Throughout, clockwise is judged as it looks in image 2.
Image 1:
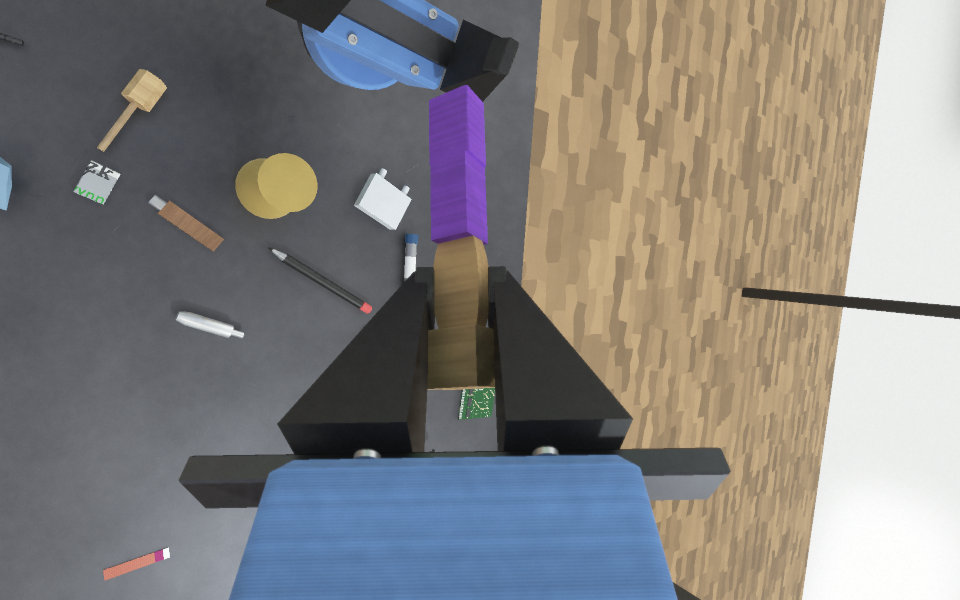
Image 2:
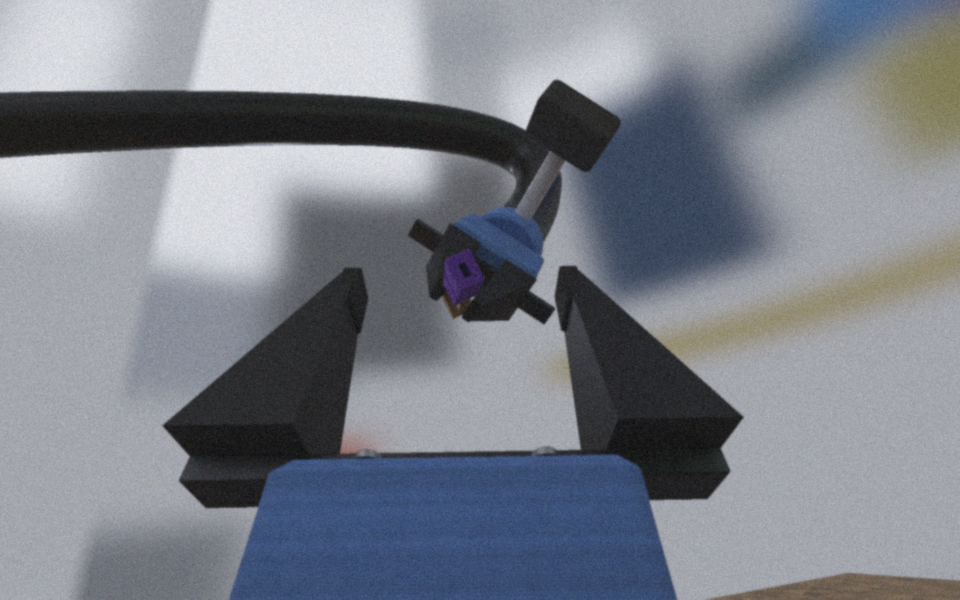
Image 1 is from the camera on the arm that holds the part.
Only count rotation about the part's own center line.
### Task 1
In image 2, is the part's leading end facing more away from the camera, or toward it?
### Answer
toward
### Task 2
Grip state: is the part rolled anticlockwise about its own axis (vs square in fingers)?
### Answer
no
